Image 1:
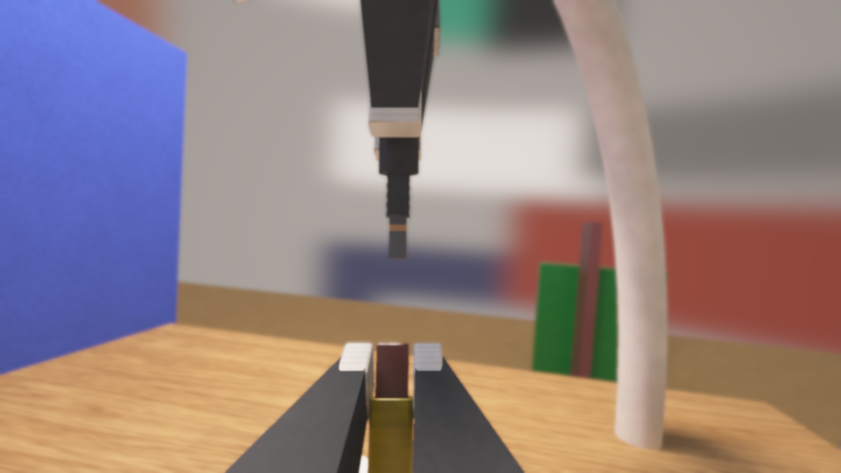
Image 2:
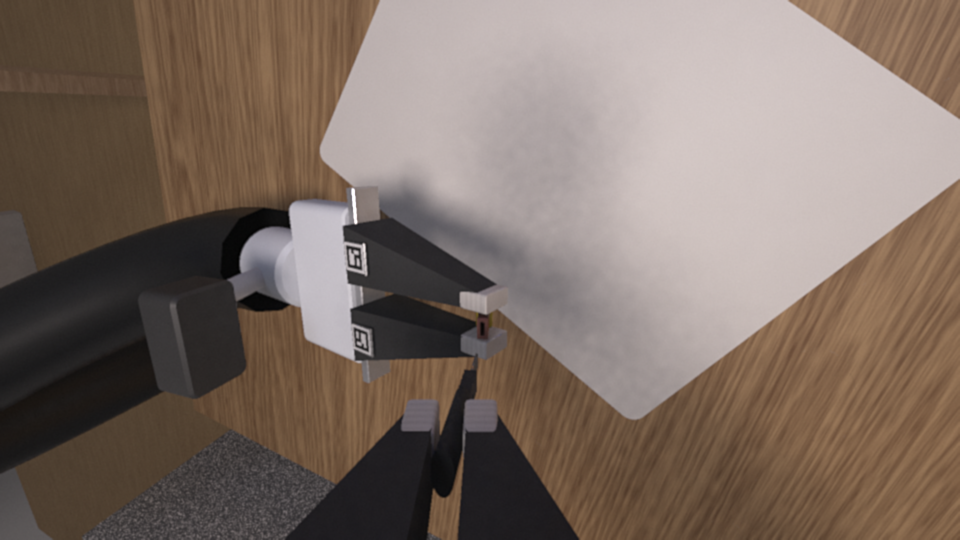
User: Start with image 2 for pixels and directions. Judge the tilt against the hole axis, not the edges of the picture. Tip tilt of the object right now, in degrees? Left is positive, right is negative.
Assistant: -4°

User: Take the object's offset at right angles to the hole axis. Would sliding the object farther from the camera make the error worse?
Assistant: Yes

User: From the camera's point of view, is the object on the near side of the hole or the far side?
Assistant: The far side.
